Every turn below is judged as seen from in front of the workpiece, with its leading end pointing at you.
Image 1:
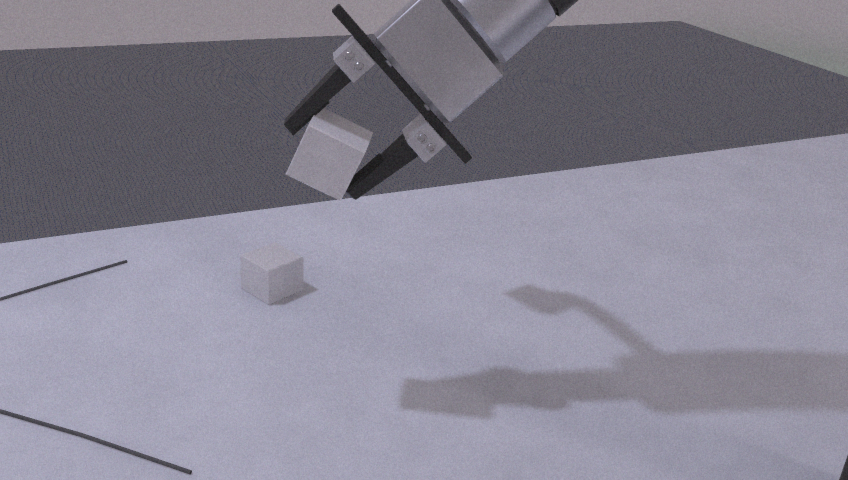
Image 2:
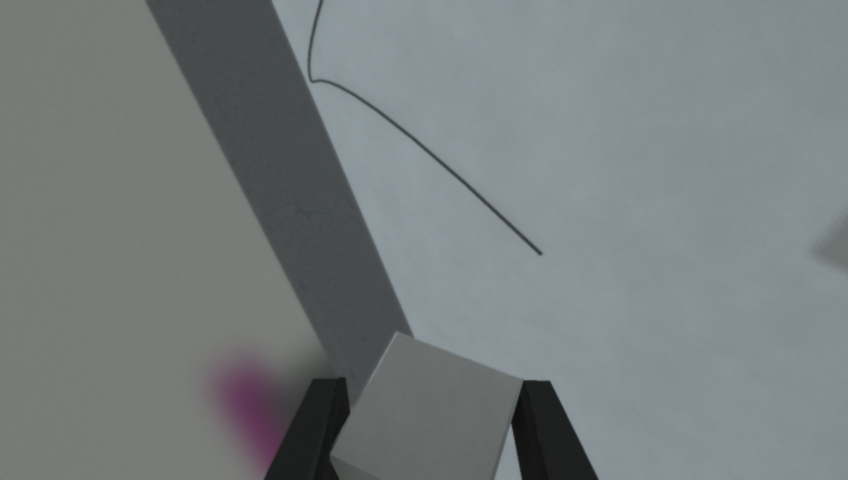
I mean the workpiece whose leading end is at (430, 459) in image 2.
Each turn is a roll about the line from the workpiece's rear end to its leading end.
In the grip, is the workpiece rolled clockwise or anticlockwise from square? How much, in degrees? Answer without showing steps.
Anticlockwise, 23°
